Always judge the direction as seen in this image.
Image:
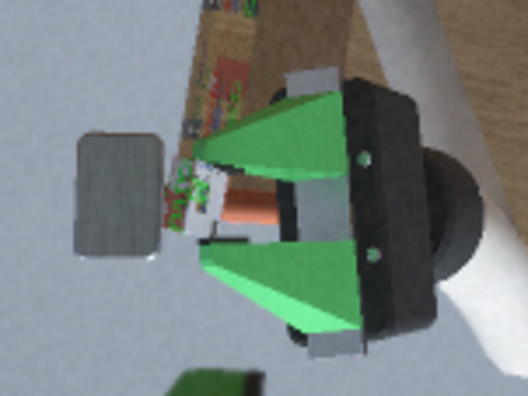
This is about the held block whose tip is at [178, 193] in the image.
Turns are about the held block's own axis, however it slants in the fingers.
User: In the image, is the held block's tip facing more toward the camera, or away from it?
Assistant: toward

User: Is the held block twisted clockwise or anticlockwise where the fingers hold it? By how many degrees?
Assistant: 14° clockwise

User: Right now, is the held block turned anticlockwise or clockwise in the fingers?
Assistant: clockwise
